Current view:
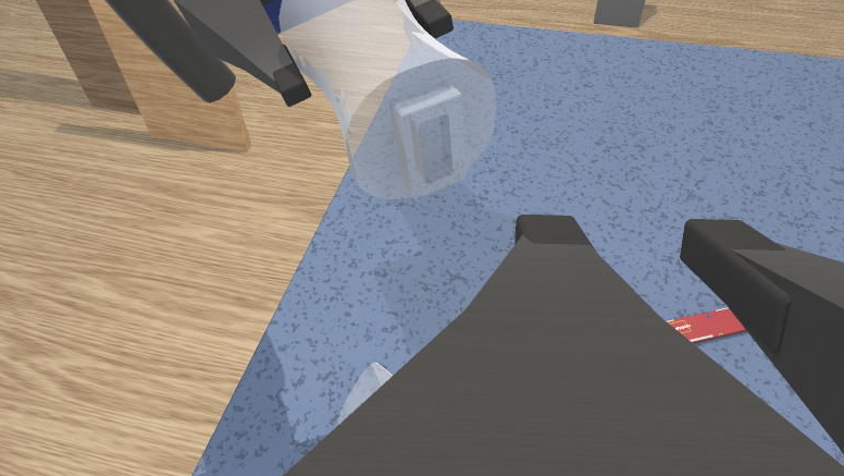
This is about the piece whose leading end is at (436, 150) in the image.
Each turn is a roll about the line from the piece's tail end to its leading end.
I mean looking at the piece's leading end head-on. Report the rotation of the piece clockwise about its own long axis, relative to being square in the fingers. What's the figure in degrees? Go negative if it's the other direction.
7

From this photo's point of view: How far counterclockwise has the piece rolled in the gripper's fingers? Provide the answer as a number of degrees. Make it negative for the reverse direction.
-7

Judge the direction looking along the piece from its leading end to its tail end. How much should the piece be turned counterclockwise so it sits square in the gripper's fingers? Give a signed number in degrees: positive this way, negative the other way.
7

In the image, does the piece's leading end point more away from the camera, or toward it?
toward

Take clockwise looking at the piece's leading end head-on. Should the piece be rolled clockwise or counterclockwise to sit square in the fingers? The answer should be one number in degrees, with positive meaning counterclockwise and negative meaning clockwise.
7
